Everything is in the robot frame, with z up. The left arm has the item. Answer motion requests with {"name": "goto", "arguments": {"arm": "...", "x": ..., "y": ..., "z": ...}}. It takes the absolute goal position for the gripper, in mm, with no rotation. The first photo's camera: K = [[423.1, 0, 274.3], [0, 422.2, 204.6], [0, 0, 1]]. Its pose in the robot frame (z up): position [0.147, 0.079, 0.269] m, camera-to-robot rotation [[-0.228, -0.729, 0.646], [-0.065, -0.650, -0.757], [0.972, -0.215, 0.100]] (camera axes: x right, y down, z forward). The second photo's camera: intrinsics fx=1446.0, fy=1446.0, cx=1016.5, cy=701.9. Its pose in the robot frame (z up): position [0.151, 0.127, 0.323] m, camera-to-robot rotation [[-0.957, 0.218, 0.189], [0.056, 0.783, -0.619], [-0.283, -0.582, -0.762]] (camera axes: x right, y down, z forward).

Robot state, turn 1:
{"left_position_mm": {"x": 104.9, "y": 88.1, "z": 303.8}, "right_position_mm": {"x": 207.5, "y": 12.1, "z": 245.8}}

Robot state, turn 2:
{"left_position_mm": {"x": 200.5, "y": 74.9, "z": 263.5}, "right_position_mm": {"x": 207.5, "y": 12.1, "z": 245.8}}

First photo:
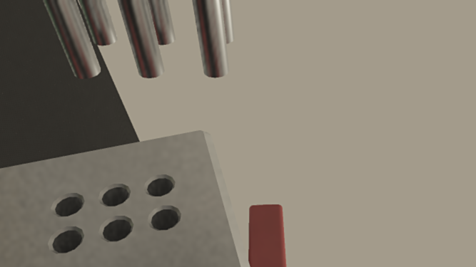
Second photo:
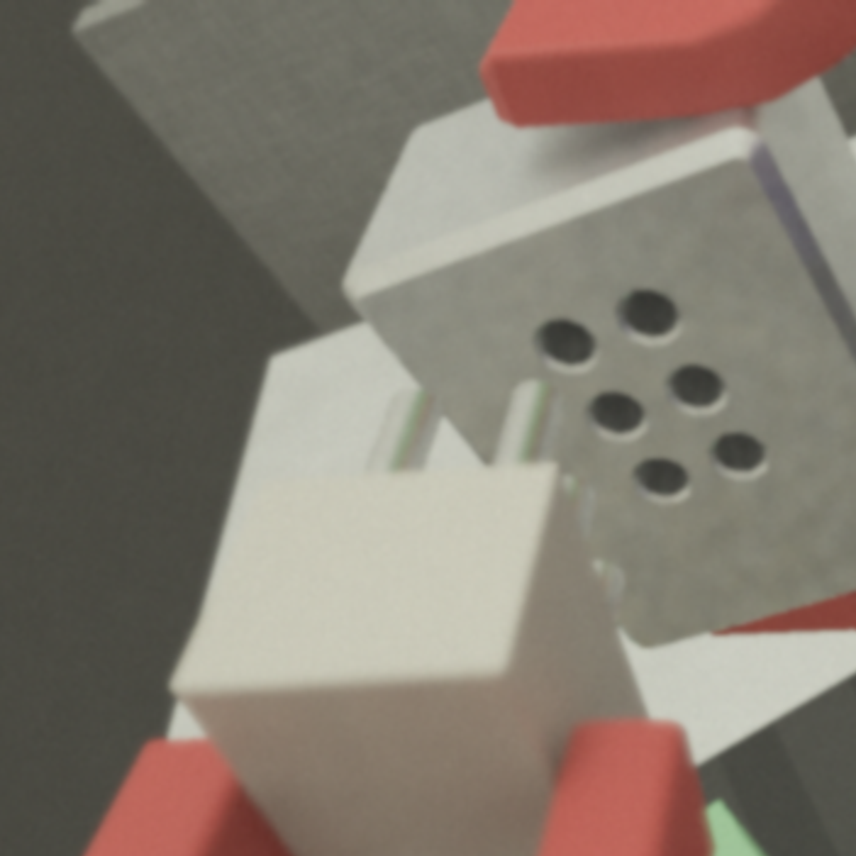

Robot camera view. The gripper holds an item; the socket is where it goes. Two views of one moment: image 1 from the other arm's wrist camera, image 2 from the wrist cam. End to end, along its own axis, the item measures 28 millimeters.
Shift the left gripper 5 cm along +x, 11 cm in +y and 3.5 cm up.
{"name": "goto", "arguments": {"arm": "left", "x": 250.5, "y": 184.9, "z": 298.5}}

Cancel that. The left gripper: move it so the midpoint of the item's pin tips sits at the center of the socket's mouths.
{"name": "goto", "arguments": {"arm": "left", "x": 200.2, "y": 48.4, "z": 248.8}}
